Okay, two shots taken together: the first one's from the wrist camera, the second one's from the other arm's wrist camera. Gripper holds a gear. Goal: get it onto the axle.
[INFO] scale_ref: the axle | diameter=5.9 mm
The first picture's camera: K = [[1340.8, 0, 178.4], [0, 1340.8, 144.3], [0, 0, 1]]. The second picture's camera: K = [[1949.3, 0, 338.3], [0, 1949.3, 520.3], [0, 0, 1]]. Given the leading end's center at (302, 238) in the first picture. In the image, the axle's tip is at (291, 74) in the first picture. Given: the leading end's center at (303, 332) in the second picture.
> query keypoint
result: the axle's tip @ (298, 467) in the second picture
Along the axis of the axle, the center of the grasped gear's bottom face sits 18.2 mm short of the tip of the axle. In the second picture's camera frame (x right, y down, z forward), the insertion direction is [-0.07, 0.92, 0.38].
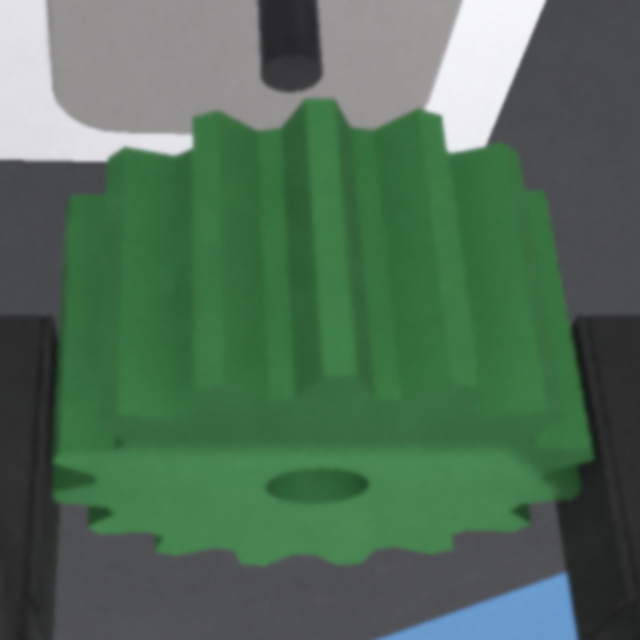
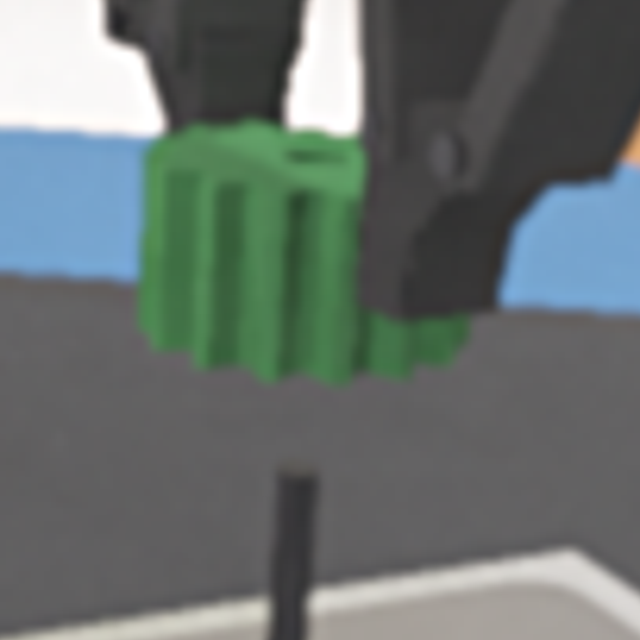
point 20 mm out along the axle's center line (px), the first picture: (302, 259)
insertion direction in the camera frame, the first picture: [0.00, -0.83, 0.56]
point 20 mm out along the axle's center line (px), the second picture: (308, 318)
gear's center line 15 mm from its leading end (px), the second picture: (310, 214)
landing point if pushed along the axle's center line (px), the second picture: (294, 467)
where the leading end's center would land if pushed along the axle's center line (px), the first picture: (292, 70)
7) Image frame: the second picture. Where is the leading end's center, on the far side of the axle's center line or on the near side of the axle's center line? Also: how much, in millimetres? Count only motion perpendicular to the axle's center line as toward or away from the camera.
0 mm
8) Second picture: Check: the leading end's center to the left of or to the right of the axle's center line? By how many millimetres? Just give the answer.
1 mm left
